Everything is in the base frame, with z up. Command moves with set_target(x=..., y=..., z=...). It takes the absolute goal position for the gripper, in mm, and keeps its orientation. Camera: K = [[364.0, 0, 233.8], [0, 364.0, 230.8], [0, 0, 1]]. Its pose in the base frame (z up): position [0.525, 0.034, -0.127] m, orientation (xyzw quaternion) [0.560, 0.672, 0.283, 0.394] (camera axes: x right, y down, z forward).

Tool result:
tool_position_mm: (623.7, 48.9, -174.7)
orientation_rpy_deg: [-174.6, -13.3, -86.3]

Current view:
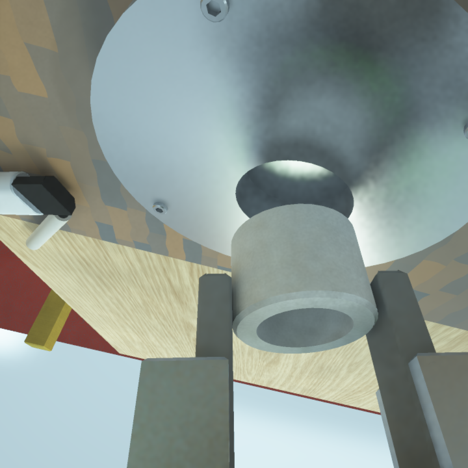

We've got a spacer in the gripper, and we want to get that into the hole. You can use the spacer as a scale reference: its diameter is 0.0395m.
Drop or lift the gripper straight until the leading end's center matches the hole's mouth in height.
set_target(x=623.7, y=48.9, z=-189.9)
